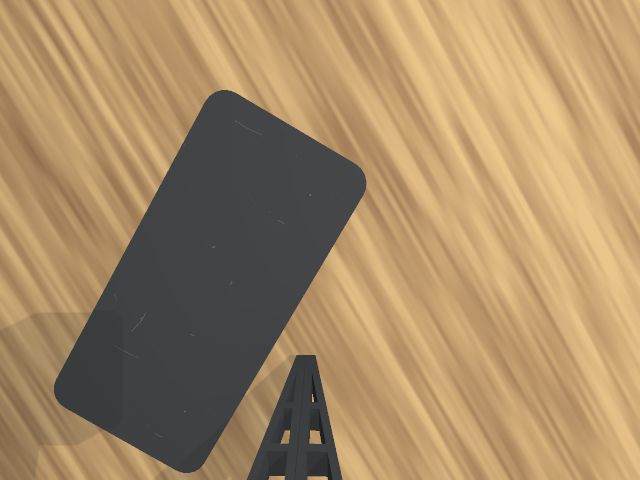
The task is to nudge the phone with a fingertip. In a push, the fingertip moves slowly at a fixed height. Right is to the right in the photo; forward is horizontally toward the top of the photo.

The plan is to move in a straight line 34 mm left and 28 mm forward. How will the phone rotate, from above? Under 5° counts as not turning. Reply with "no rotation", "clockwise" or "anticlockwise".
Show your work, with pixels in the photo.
The push goes from (306, 364) to (222, 299).
In the photo, it goes mostly left.
The center of mass is at (207, 288).
The push's line passes through the center of mass.
Pushing left, through the center of mass, slides it with almost no turn.
Answer: no rotation
